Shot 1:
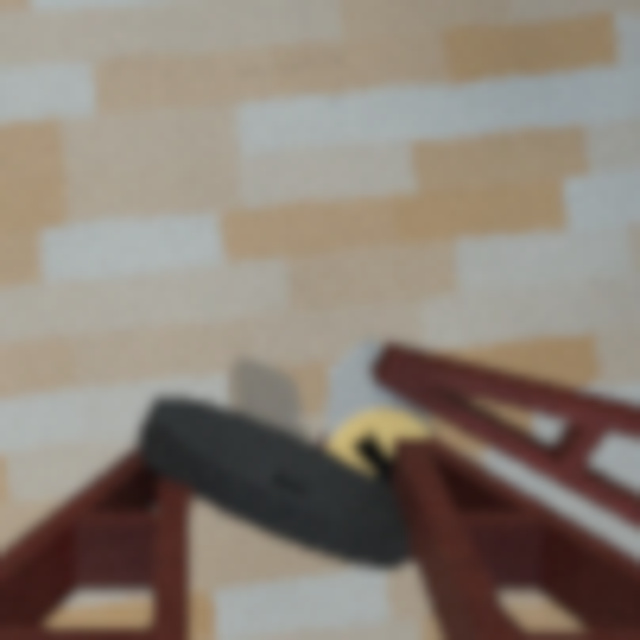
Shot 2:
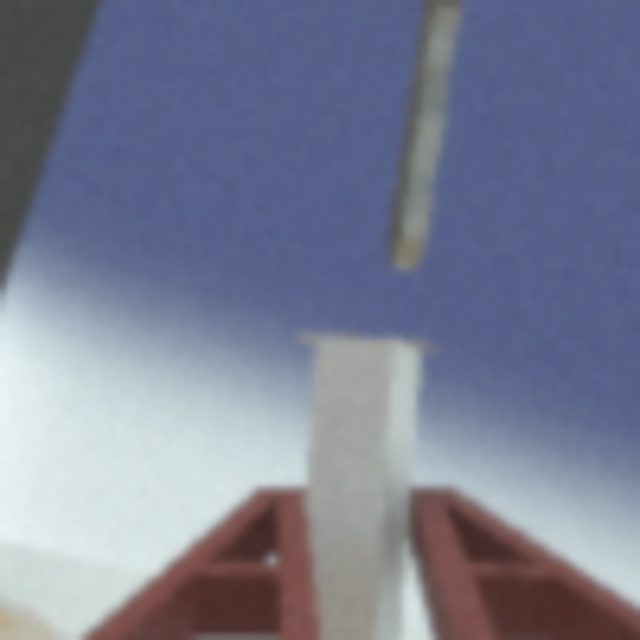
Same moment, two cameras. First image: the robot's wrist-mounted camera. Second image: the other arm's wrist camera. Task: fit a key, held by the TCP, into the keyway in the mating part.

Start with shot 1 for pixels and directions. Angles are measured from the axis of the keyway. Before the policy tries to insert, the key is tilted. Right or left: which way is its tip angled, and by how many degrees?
Left, 4 degrees
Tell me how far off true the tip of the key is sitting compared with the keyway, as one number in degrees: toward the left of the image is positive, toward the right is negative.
4°
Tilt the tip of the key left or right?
Right
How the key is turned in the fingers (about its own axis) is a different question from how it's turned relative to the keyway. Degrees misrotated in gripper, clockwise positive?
+23°
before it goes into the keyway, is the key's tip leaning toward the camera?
no
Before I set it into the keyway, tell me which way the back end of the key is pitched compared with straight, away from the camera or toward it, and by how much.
Toward the camera by 3°
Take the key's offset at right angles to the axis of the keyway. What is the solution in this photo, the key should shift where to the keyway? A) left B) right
B
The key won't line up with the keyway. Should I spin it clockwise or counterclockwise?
Spin it 24° clockwise.
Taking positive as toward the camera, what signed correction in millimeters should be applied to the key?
-13 mm
